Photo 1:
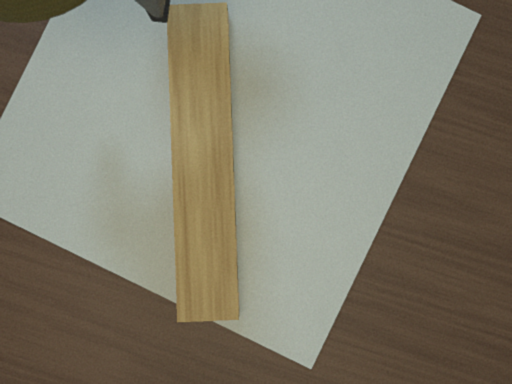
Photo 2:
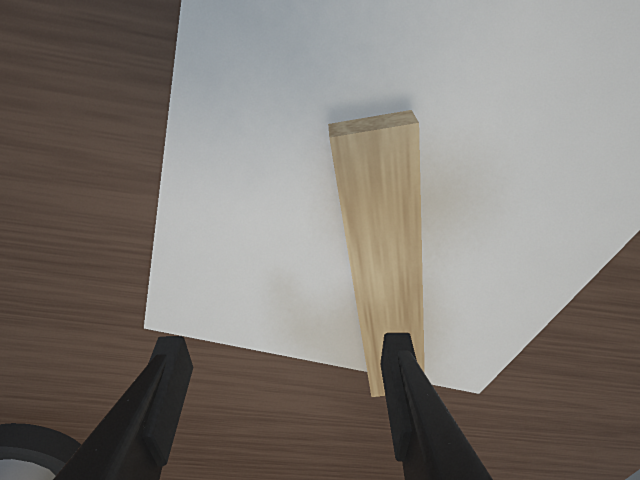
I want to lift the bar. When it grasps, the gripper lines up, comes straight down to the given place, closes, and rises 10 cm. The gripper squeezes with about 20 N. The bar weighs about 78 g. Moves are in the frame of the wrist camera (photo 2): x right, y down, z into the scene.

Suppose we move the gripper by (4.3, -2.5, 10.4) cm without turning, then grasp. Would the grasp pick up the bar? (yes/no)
yes

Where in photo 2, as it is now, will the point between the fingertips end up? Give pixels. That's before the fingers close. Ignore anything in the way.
(377, 257)

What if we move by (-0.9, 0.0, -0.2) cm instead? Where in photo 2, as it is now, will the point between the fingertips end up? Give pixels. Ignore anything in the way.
(257, 352)

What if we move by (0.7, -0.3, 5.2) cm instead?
(310, 312)

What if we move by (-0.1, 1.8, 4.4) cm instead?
(291, 363)

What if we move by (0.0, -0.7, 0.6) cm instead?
(287, 324)
